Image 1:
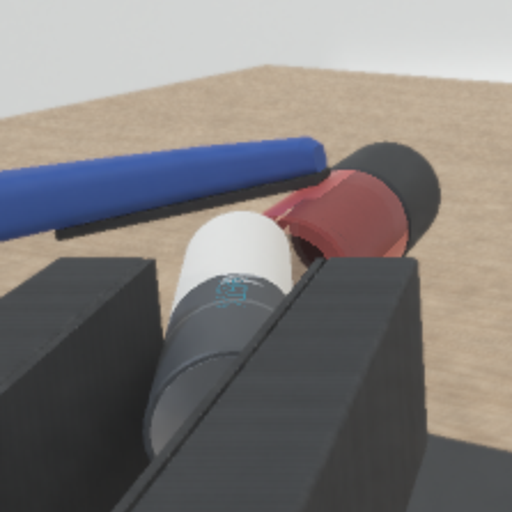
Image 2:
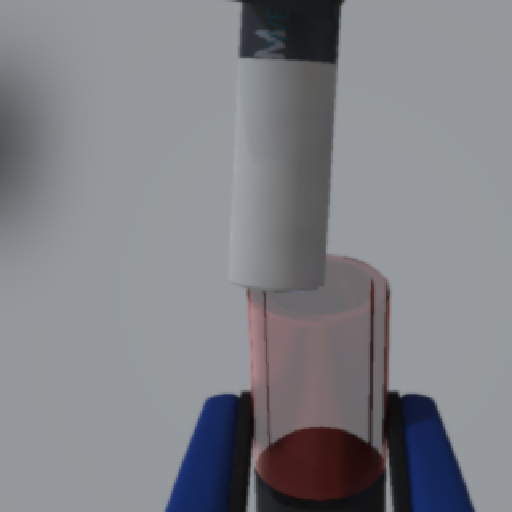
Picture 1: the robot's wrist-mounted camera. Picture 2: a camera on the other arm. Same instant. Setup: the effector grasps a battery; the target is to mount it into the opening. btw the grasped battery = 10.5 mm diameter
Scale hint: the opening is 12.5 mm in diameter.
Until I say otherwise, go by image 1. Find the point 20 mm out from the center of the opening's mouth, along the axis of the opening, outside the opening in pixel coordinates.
(198, 359)

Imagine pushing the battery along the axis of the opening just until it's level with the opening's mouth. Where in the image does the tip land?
(244, 253)

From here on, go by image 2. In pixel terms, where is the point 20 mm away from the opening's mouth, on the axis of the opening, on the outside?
(317, 118)

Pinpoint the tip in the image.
(276, 284)

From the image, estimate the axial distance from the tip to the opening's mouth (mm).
1.8

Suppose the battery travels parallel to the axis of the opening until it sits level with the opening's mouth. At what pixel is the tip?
(276, 298)

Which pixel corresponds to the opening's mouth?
(318, 286)

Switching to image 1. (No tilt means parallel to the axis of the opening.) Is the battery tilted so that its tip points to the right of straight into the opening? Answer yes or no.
no

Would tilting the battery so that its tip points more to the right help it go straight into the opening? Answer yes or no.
yes

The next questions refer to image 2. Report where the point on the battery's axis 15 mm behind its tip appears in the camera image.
(283, 146)

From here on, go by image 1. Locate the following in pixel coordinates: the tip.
(238, 258)

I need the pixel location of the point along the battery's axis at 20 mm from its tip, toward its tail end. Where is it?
(233, 316)

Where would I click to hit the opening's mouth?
(279, 289)

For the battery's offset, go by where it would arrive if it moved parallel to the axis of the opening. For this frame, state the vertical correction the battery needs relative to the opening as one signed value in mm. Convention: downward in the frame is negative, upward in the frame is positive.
-4.0 mm

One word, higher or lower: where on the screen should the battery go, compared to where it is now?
lower

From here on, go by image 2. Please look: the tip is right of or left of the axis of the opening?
Left

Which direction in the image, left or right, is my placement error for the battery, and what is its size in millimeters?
Left, 4.7 mm
